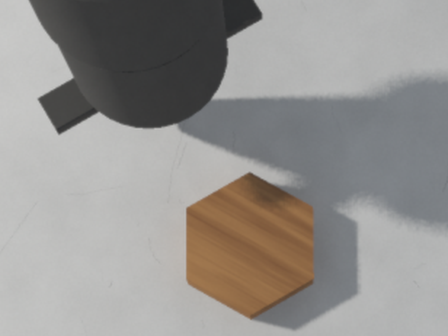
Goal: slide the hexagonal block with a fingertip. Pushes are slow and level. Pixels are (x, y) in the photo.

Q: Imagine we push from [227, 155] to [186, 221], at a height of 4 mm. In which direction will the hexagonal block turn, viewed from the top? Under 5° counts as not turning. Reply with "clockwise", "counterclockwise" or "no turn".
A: counterclockwise

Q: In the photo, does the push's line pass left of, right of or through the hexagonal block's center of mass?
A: Left of it

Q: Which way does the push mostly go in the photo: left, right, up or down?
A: down
